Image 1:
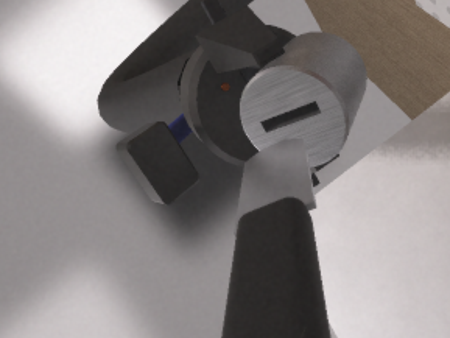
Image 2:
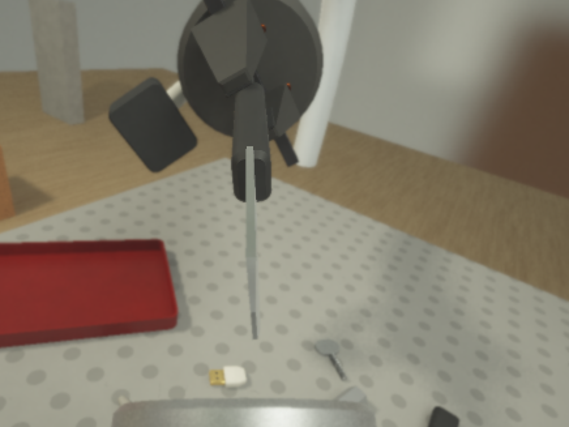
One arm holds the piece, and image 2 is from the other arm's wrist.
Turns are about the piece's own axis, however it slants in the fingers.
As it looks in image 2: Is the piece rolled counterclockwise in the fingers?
No
